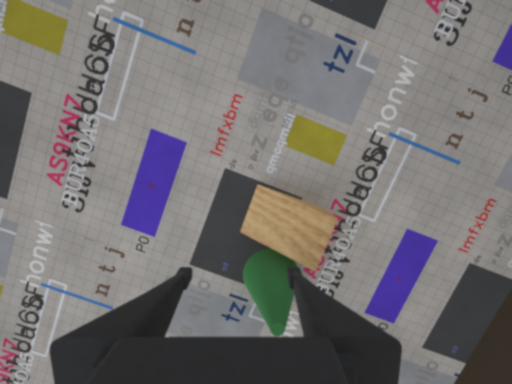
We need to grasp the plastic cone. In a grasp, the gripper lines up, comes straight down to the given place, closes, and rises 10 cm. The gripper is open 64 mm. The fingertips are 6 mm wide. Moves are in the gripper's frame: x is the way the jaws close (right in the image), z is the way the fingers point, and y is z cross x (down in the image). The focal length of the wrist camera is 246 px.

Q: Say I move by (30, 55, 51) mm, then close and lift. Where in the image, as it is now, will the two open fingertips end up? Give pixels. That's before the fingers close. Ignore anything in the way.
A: (241, 301) and (311, 301)

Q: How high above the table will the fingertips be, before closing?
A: 49 mm

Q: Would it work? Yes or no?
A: Yes

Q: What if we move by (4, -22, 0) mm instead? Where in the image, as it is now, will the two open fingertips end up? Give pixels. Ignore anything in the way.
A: (197, 241) and (293, 241)

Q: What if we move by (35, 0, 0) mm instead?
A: (243, 272) and (337, 272)
